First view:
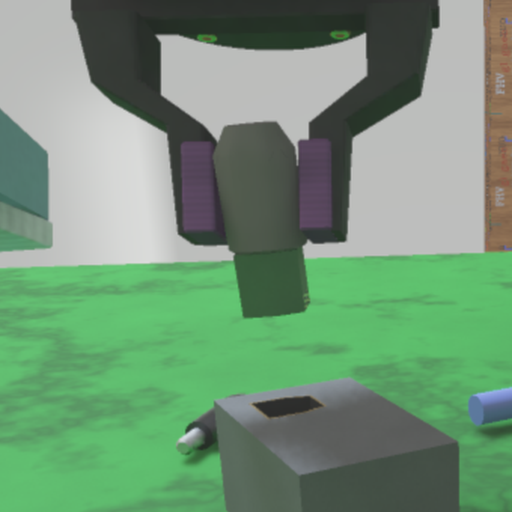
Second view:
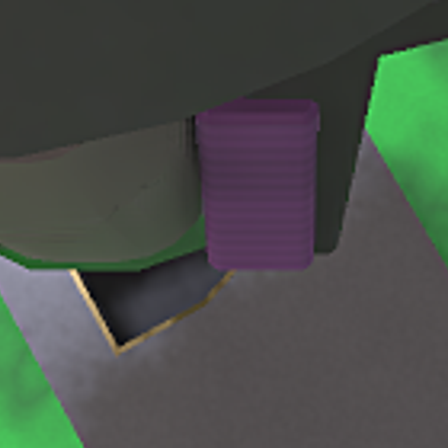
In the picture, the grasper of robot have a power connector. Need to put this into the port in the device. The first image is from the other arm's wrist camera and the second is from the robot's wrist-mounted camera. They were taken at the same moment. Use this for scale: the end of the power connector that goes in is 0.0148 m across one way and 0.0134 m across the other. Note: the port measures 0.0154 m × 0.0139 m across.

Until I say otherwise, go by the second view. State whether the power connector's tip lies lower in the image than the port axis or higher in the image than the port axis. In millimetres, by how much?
1 mm higher
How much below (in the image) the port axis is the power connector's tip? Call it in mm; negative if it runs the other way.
-1
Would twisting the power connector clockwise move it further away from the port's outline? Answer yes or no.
Yes
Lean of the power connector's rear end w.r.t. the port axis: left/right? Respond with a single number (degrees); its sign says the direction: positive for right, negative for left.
-4
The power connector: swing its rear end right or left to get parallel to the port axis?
Right
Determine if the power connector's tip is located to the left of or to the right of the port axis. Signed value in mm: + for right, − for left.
-1
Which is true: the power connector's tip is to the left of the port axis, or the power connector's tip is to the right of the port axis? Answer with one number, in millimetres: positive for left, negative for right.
1
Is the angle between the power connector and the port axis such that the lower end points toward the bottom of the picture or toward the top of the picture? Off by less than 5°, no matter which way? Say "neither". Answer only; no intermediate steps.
neither
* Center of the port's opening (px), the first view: [288, 405]
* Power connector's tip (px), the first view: [278, 310]
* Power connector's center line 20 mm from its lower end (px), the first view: [265, 227]
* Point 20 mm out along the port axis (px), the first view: [282, 328]
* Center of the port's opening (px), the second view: [153, 246]
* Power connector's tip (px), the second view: [121, 190]
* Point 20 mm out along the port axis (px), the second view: [136, 214]
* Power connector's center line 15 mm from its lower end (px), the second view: [91, 160]
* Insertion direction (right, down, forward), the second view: [0.00, 0.17, 0.99]
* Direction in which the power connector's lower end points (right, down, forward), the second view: [0.06, 0.15, 0.99]
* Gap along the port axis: 24 mm
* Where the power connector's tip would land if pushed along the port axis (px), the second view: [144, 233]
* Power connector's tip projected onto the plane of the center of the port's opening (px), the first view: [286, 404]
